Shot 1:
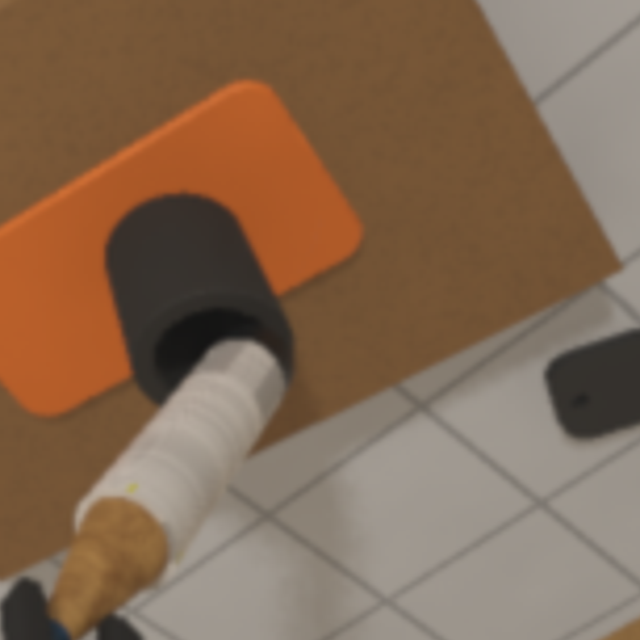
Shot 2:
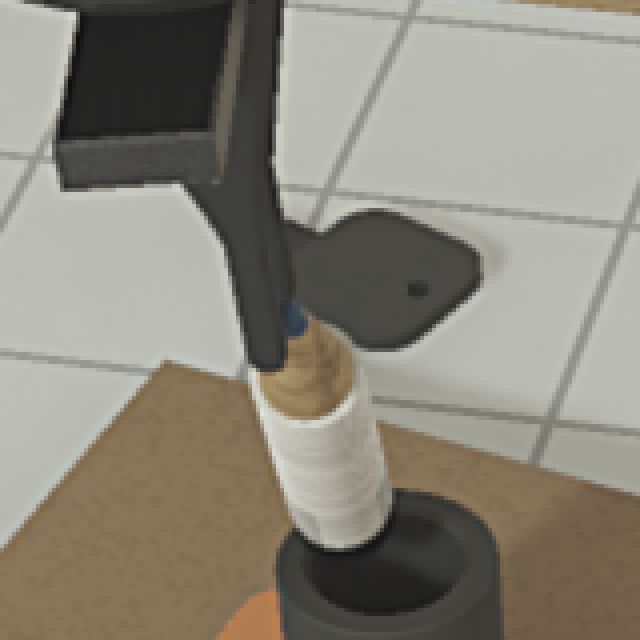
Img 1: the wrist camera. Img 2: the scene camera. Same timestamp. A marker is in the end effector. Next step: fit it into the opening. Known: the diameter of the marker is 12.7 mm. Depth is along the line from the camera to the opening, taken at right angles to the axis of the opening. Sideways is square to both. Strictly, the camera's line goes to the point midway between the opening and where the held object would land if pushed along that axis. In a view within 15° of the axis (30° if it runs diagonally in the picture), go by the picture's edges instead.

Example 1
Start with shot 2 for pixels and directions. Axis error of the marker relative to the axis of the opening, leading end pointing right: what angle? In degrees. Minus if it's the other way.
2

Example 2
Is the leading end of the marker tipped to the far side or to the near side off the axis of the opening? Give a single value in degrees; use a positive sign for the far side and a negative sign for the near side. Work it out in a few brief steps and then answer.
If it were straight, the marker would be seen about 50° from end-on
It's seen about 15° from end-on
Its rear end leans 50 - 15 = 35° to the near side, so its leading end points to the far side
=> 35

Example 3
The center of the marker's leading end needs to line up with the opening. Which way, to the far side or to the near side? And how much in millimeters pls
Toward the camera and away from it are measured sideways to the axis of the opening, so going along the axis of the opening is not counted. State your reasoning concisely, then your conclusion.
Shot 2: leading end at (344, 515), opening at (386, 559)
Shot 1: leading end at (256, 359), opening at (212, 357)
Let g be the gap along the axis, d the offset away from shot 2's camera, and s the offset to the right in shot 2
s ≈ -4.6 mm
In shot 2 it looks 5.9 mm out along the axis: 0.76 g + 0.66 d = 5.9
In shot 1 it looks 6.7 mm across the axis (right is positive): 0.72 d - 0.69 s = 6.7
Solving: g = 3.5 mm, d = 4.9 mm
=> Near side, 4.9 mm
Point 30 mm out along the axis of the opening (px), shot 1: (261, 491)
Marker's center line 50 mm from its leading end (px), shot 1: (158, 494)
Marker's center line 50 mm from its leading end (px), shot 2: (314, 404)
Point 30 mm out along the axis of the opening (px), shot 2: (369, 371)
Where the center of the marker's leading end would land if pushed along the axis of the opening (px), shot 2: (347, 538)
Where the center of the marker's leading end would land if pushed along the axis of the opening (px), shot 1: (250, 345)
